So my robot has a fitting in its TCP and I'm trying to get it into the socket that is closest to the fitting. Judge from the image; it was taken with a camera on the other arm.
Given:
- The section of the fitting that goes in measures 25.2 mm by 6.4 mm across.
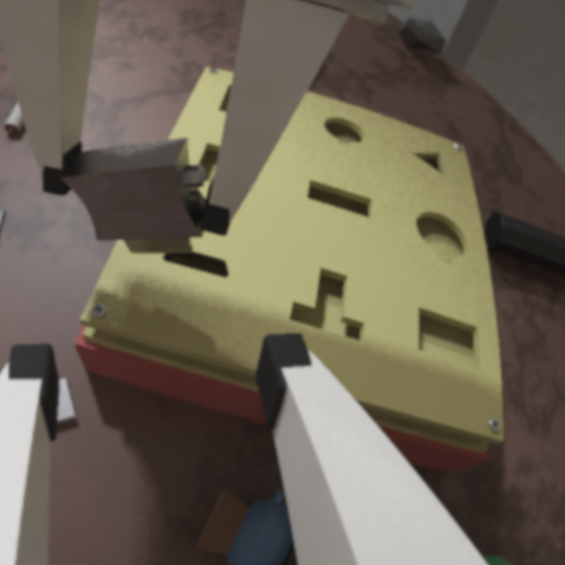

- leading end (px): (163, 247)
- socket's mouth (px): (197, 261)
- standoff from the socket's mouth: 20.6 mm
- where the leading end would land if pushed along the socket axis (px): (160, 281)
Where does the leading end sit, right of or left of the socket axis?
left
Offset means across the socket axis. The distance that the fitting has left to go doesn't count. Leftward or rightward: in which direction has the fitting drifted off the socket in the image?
Leftward
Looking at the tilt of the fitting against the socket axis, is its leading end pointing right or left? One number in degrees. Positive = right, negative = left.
22.2
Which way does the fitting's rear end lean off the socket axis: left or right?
left
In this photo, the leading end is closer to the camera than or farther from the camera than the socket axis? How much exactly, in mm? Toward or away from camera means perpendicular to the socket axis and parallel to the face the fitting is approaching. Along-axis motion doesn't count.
closer, 12.7 mm
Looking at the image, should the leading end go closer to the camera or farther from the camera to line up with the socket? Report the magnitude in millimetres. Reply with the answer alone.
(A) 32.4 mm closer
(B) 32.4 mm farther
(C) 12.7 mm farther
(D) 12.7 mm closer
C
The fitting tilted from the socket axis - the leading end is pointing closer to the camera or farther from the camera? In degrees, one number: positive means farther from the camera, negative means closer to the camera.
-4.9
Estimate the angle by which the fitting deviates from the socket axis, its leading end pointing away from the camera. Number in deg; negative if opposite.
-4.9
